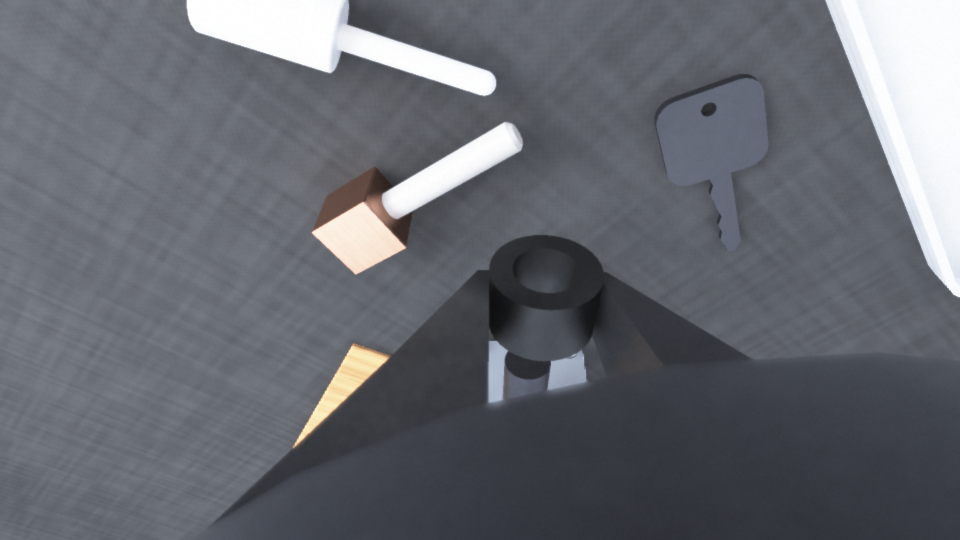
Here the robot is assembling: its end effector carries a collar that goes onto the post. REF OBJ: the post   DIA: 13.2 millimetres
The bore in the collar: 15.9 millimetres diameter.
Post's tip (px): [527, 361]
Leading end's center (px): [540, 321]
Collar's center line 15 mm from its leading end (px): [545, 277]
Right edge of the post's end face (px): [550, 363]
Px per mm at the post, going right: 3.5
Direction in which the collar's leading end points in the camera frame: [-0.01, 0.75, 0.66]
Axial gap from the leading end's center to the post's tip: 21 mm
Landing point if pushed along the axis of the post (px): [534, 372]
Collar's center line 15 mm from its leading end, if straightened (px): [545, 277]
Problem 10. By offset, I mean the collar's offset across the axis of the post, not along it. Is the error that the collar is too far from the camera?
No
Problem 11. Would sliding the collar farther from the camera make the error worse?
No
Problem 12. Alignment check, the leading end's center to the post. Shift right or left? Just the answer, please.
Left
